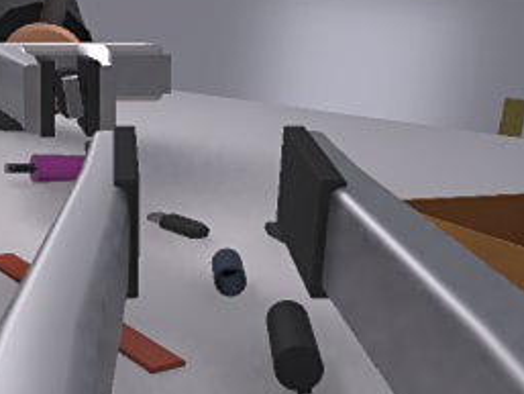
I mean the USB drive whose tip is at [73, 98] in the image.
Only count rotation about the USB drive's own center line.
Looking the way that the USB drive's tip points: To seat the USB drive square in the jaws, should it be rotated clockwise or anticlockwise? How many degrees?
10 degrees anticlockwise
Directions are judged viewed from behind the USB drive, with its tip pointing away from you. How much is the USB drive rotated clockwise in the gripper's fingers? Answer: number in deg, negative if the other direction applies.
10
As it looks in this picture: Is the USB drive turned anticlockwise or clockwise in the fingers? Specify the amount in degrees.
10 degrees anticlockwise
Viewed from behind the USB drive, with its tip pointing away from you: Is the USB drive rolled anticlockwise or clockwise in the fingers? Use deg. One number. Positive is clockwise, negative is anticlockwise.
10
